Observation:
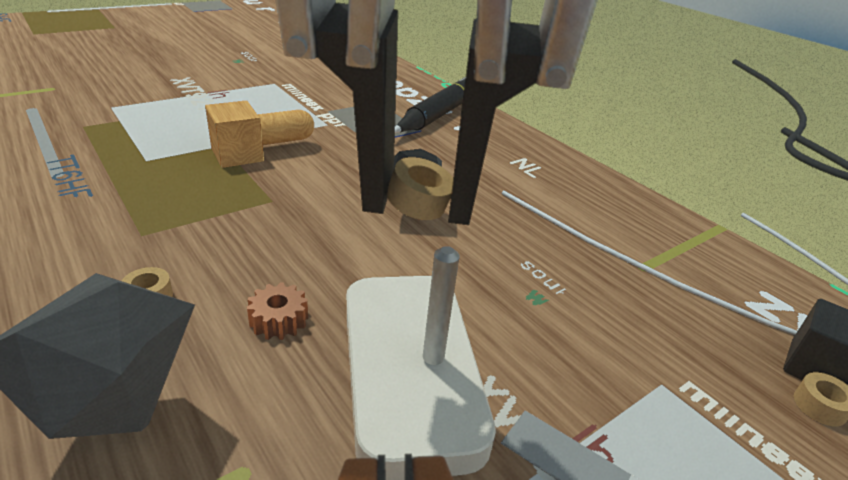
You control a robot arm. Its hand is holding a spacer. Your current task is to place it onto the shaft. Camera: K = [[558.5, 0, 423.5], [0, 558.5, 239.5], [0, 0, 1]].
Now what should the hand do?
Tilt the spacer's top 14 degrees left and 3 degrees away from the camera, pivoting on its lower end. Shift the spacer 11 mm right. Then push it straight on.

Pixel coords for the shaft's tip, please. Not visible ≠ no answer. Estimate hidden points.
(447, 250)

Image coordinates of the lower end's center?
(415, 200)

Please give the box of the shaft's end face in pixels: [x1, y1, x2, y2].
[440, 246, 454, 254]

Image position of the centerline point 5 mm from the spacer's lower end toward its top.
(421, 187)

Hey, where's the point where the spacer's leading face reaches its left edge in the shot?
(386, 191)

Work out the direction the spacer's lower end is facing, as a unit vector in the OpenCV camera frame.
[-0.32, 0.74, 0.60]

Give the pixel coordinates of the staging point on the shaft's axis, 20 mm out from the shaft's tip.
(454, 195)

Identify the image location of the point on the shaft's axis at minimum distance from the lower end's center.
(453, 206)

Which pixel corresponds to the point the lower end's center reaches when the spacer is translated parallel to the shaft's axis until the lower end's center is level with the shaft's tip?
(412, 244)
